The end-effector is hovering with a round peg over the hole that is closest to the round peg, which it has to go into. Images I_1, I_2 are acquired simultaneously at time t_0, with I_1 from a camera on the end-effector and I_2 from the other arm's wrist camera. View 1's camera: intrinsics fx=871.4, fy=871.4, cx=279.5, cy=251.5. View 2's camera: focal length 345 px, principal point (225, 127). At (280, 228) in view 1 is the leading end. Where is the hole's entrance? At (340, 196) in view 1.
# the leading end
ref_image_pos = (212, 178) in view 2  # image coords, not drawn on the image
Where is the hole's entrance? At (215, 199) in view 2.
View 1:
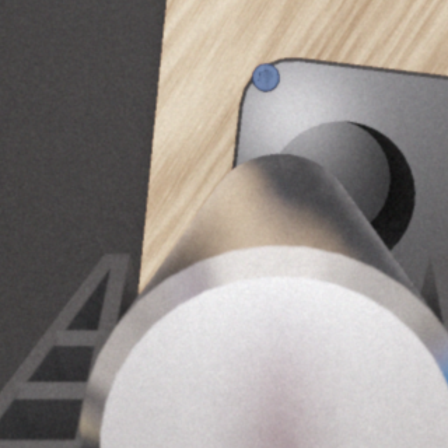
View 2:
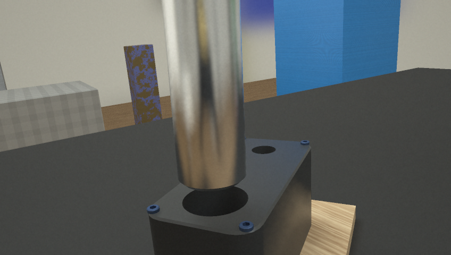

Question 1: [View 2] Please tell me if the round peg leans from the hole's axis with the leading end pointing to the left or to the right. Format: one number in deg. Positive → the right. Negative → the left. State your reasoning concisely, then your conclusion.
Leading end at (212, 178)
50 mm back along its center line: (205, 70)
If it were straight, that would be at (202, 70)
The difference has a component of 2.8 px to the right
At about 2.34 px/mm, that's 2.8 / 2.34 = 1.2 mm
Its tail end leans asin(1.2 / 50) = 1° that way, so its leading end points to the left
Answer: -1
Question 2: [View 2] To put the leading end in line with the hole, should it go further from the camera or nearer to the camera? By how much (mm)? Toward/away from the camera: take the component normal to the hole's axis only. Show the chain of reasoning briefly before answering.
Leading end at (212, 178), hole at (215, 199)
Gap along the axis ≈ 18.5 mm
Pushed straight in, it lands at (215, 213)
Its miss has a component of 14.2 px nearer to the camera
Scale that way ≈ 0.97 px/mm
Offset = 14.2 / 0.97 = 14.6 mm
Answer: Further, 14.6 mm
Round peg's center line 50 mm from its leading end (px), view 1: (280, 276)
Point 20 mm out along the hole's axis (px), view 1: (345, 205)
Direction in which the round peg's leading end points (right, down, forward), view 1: [0.00, -0.17, 0.98]
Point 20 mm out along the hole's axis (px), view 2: (212, 163)
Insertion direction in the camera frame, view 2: [0.07, 0.96, 0.27]
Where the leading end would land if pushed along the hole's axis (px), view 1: (281, 218)
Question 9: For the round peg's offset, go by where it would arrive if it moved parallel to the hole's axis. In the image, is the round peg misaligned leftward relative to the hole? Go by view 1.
Yes
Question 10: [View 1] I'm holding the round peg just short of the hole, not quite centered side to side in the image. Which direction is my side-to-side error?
Leftward.
